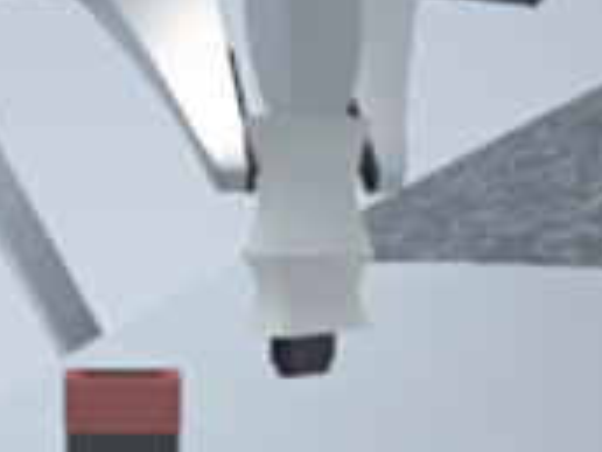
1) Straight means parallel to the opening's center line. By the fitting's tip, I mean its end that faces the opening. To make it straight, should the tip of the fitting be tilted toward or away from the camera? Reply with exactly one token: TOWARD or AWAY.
AWAY
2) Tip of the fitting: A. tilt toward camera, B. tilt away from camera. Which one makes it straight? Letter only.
B
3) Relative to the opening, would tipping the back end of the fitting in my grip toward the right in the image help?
Yes
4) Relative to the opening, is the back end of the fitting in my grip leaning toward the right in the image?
No
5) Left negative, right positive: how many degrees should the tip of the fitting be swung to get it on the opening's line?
-2°
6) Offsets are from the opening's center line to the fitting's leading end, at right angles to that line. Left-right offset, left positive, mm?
-24.4 mm
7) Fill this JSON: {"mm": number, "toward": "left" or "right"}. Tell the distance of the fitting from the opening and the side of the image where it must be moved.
{"mm": 24.4, "toward": "left"}
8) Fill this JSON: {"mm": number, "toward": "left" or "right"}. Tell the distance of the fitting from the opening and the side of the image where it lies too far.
{"mm": 24.4, "toward": "right"}
